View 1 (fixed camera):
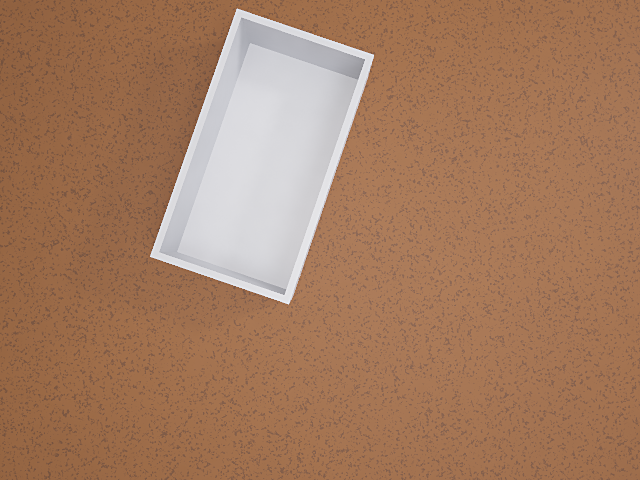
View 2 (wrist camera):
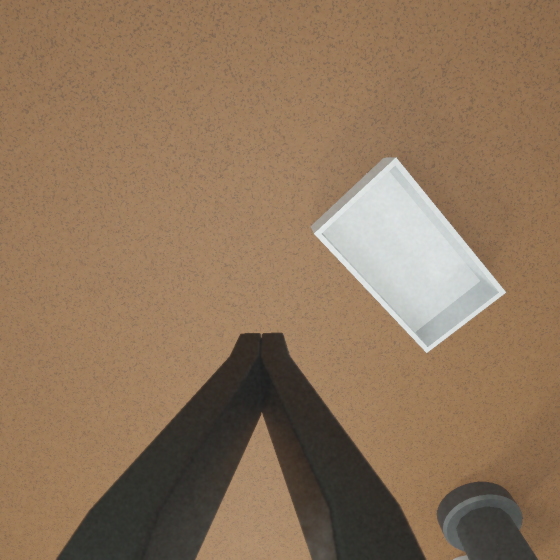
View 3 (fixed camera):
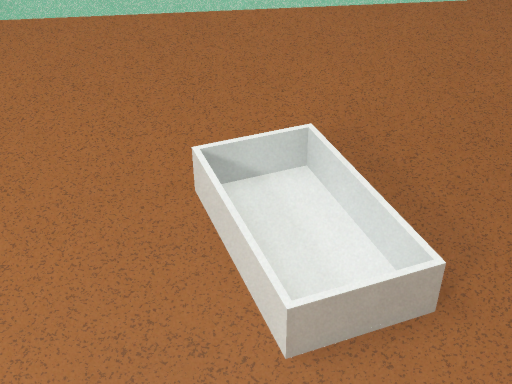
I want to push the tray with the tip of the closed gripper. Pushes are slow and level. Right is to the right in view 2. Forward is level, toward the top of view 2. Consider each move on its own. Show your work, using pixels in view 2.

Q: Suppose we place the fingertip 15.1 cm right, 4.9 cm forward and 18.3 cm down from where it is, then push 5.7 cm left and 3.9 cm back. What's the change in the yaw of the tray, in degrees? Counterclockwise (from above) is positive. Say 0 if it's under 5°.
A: Center of mass: (403, 257)
Path: (455, 189) to (381, 236)
Looking along the push, its line passes 2.9 cm right of the center of mass.
Pushing on the right turns it counterclockwise.
Answer: 34

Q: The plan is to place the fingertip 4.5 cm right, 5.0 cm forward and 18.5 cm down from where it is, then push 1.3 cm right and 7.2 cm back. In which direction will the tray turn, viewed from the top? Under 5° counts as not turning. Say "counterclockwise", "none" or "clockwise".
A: Center of mass: (403, 257)
Path: (326, 187) to (337, 272)
Looking along the push, its line passes 5.9 cm right of the center of mass.
Pushing on the right turns it counterclockwise.
Answer: counterclockwise

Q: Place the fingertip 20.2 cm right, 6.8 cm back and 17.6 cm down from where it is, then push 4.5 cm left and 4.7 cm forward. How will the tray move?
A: Center of mass: (403, 257)
Path: (495, 323) to (453, 273)
Looking along the push, its line passes 2.1 cm right of the center of mass.
Pushing on the right turns it counterclockwise.
Answer: It slides, and turns counterclockwise by about 10° (seen from above).

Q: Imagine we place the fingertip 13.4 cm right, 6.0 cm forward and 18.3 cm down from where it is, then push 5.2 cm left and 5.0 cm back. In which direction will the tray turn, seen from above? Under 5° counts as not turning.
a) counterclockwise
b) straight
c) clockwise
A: Center of mass: (403, 257)
Path: (437, 175) to (367, 237)
Looking along the push, its line passes 3.7 cm right of the center of mass.
Pushing on the right turns it counterclockwise.
Answer: a

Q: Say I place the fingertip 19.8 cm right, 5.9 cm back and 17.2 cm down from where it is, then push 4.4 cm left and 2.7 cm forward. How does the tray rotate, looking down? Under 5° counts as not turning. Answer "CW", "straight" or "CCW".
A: Center of mass: (403, 257)
Path: (495, 315) to (450, 287)
The line of the push goes through the center of mass.
That leaves almost no lever to turn it.
Answer: straight

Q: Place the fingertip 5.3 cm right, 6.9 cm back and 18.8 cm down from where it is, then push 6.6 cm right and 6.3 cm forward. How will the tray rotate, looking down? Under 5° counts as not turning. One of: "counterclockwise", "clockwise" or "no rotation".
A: Center of mass: (403, 257)
Path: (329, 318) to (407, 252)
Looking along the push, its line passes 0.1 cm left of the center of mass.
That leaves almost no lever to turn it.
Answer: no rotation
